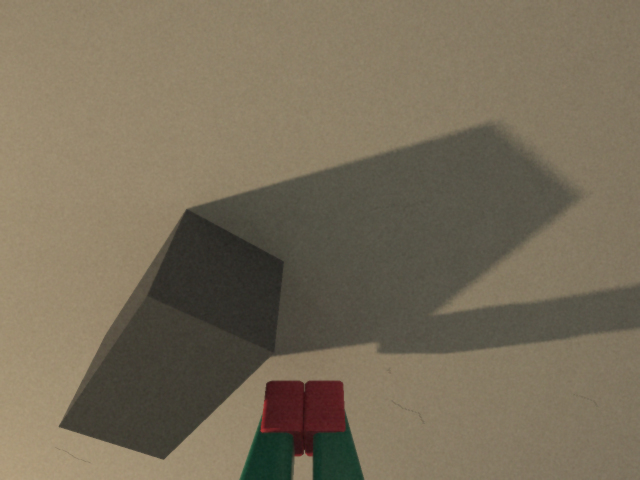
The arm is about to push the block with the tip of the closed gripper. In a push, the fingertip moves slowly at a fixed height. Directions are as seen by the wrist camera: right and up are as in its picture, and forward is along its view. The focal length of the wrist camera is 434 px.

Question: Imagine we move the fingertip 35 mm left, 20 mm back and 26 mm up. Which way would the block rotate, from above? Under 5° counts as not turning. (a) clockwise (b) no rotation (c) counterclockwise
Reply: c

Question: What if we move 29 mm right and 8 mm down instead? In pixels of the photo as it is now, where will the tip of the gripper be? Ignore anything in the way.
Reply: [406, 422]

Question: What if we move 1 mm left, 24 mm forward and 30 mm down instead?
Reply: [305, 459]

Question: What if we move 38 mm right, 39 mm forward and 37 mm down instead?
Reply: [411, 457]

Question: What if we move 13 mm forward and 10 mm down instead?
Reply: [306, 411]

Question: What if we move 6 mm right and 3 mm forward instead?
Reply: [328, 390]
